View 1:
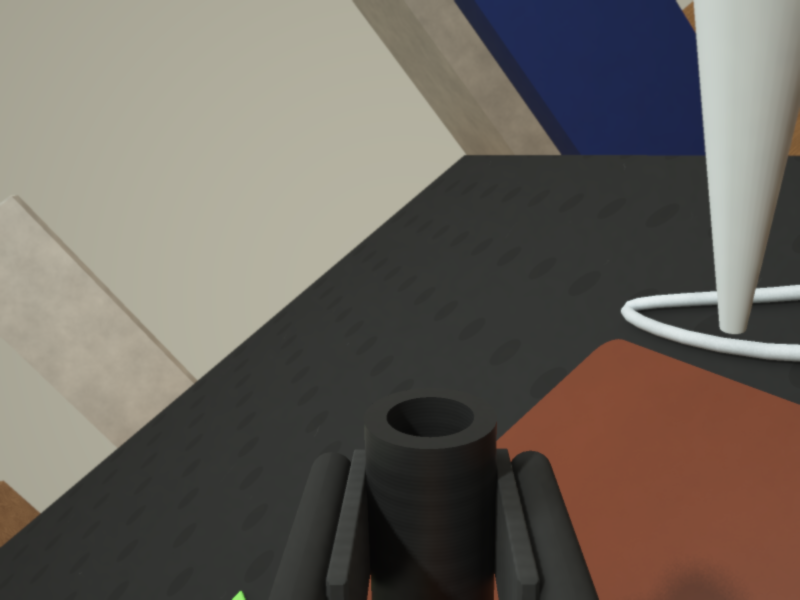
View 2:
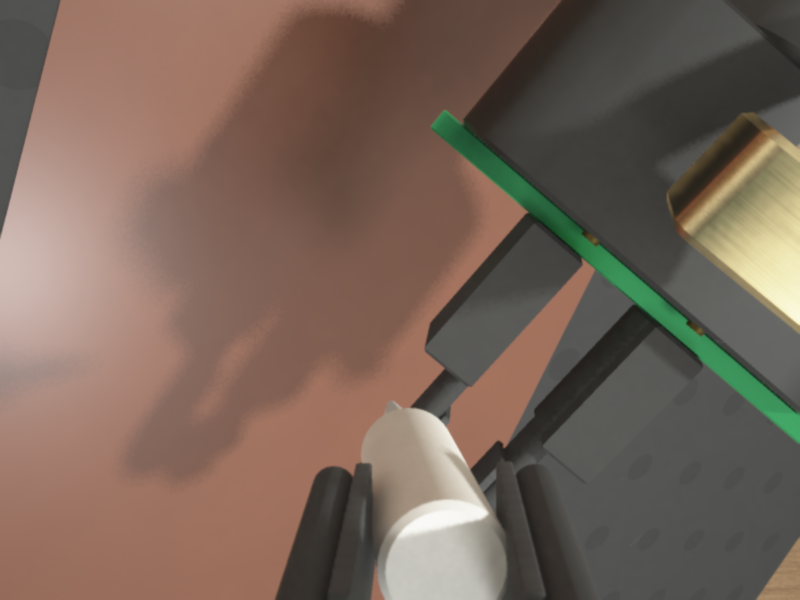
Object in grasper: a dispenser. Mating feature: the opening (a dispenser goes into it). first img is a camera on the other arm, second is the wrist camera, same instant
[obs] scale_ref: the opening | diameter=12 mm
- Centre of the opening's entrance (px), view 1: [430, 416]
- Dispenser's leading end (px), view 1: [732, 328]
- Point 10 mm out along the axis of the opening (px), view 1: [429, 347]
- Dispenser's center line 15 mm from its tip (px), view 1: [745, 172]
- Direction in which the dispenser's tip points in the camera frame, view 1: [0.10, 0.91, 0.41]
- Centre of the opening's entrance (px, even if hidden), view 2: [413, 520]
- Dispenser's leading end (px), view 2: [391, 405]
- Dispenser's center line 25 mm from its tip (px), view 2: [401, 434]
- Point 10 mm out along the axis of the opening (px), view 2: [412, 536]
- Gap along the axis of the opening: 22.1 mm
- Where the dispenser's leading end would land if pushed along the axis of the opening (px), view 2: [395, 382]
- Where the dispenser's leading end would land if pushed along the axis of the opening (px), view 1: [709, 530]
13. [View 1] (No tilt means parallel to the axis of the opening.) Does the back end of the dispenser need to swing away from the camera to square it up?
Yes
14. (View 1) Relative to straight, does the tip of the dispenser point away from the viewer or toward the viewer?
away
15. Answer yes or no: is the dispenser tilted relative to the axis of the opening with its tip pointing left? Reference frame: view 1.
No
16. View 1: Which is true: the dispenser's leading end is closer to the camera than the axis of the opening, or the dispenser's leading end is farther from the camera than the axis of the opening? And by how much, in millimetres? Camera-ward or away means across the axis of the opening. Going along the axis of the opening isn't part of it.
21.0 mm closer
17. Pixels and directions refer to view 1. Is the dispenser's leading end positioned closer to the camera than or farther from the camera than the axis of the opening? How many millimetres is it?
21.0 mm closer
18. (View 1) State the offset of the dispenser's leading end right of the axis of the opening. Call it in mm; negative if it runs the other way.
32.6
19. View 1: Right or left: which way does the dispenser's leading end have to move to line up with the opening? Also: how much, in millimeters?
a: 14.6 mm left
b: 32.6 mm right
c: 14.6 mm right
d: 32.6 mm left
d
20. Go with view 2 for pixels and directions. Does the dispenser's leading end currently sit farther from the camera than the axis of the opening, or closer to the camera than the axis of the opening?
Closer
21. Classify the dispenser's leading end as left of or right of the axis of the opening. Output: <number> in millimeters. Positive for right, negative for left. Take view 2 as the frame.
-8.3
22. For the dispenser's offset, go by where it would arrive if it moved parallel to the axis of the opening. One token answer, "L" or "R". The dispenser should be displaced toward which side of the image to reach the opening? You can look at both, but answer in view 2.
R
